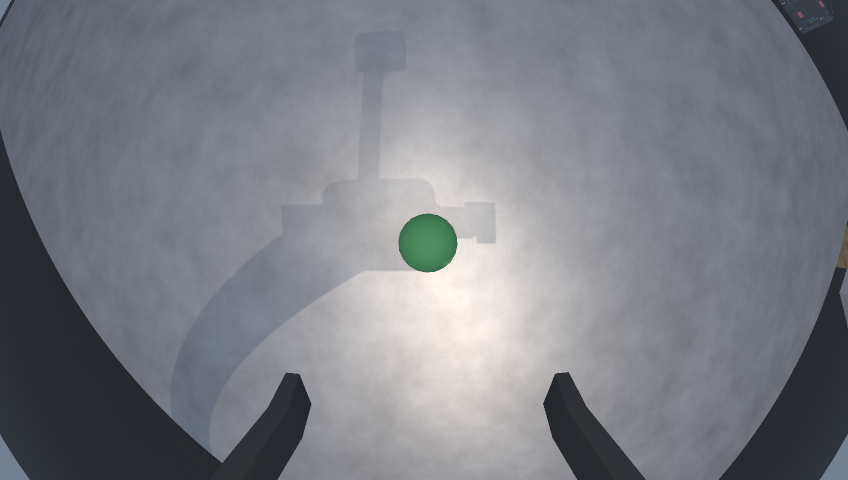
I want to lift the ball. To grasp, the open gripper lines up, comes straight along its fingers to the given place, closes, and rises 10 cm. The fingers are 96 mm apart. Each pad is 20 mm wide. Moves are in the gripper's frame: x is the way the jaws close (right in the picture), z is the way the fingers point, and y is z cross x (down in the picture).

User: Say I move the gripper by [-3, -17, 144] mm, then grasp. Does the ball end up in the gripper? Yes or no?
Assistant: No

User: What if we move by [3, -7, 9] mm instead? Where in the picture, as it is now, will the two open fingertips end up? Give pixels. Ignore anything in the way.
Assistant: [313, 363] and [553, 362]

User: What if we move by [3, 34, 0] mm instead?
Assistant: [330, 432] and [537, 430]

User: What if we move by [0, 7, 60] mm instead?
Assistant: [338, 309] and [517, 309]

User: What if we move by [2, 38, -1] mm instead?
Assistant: [329, 438] and [533, 437]
